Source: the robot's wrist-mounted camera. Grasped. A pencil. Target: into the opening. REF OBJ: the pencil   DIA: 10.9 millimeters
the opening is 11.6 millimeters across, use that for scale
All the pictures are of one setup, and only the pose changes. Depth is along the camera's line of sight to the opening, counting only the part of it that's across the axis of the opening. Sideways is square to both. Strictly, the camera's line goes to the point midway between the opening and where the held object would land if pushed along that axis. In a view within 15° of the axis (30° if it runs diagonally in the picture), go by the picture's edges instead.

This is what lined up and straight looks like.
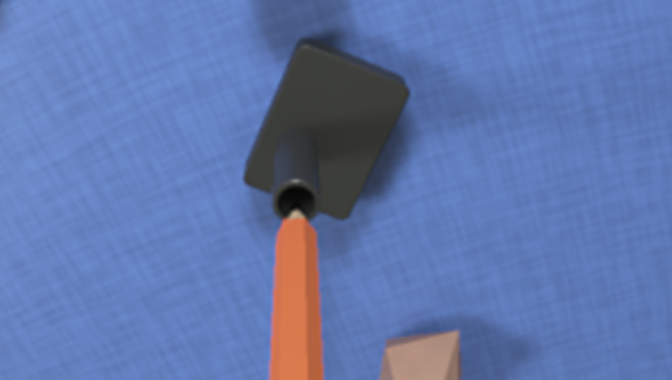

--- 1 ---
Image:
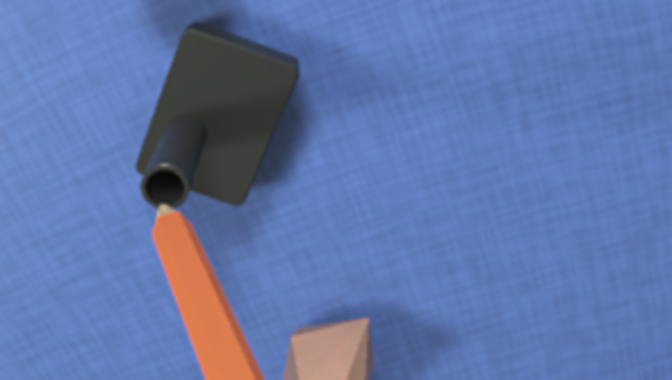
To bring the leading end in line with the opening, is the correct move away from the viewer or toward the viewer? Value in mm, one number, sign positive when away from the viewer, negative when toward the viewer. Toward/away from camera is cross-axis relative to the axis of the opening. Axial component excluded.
-1.8

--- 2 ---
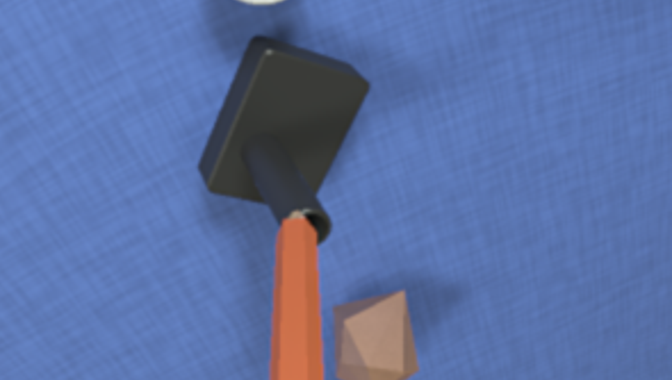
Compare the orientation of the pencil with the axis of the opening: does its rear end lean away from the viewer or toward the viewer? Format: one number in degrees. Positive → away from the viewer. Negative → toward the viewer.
-16
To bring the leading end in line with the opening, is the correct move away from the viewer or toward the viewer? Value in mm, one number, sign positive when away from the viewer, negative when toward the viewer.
9.1

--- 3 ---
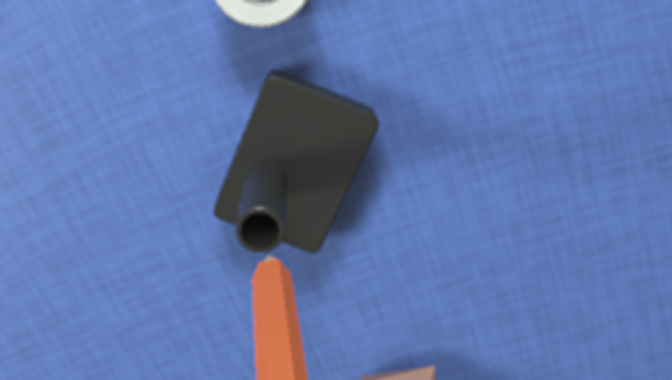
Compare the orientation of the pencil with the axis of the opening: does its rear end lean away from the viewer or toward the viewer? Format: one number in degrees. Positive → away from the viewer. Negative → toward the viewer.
-3
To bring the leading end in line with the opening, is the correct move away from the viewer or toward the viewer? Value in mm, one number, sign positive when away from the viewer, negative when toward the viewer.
-7.6

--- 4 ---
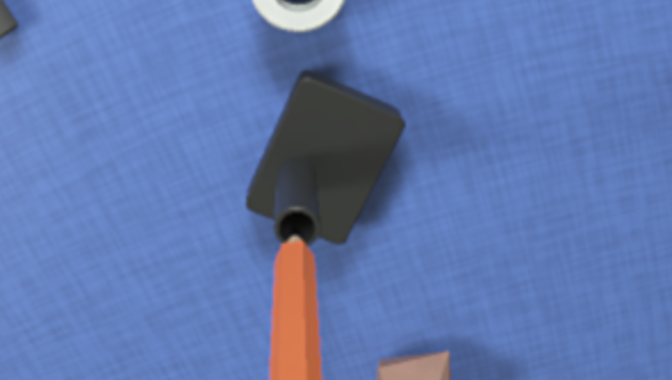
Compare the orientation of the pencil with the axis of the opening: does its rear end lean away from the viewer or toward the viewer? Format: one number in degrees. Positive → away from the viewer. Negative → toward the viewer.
-2
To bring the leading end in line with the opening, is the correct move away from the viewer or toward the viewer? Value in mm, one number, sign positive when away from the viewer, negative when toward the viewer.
4.2

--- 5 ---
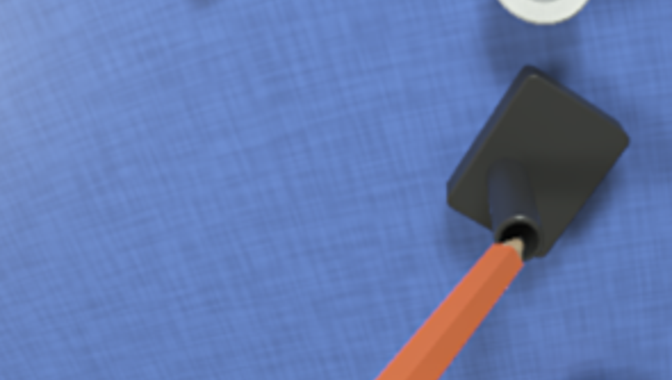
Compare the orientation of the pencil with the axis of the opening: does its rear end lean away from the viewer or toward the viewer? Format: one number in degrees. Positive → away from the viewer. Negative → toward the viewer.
-6
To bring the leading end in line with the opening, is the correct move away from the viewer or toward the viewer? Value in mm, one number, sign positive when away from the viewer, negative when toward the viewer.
1.3

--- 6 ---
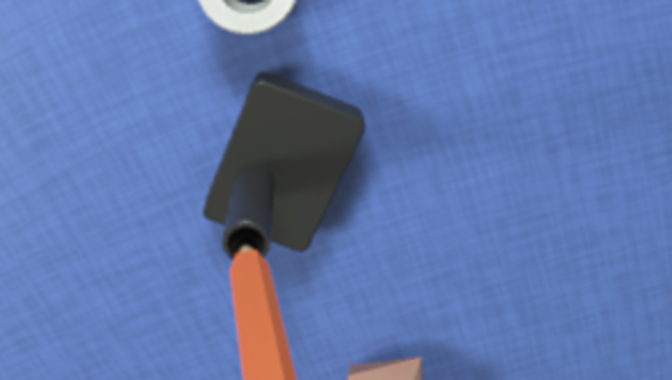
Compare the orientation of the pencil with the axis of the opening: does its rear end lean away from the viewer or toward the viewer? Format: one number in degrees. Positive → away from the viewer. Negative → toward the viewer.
-6
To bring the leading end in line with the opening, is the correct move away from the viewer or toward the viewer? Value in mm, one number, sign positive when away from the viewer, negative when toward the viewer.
1.5

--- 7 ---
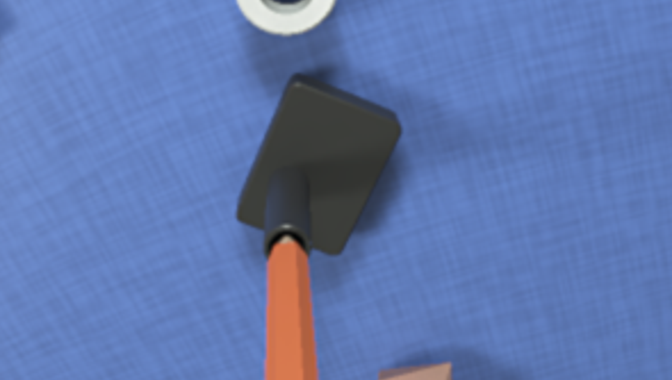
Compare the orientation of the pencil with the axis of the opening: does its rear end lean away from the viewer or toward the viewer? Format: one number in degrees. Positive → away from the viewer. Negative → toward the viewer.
-4
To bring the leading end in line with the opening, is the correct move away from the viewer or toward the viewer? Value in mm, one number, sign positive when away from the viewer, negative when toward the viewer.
3.9
